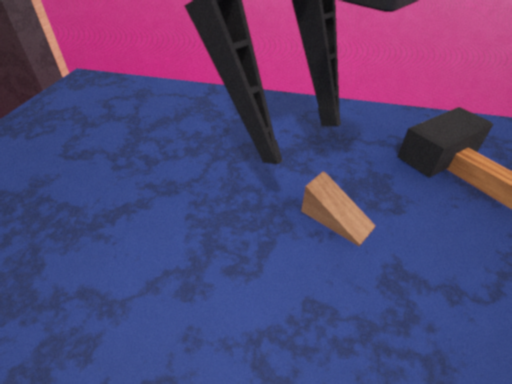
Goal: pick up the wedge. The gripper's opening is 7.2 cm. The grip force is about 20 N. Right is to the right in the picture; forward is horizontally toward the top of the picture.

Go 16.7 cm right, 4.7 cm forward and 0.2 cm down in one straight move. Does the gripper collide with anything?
No
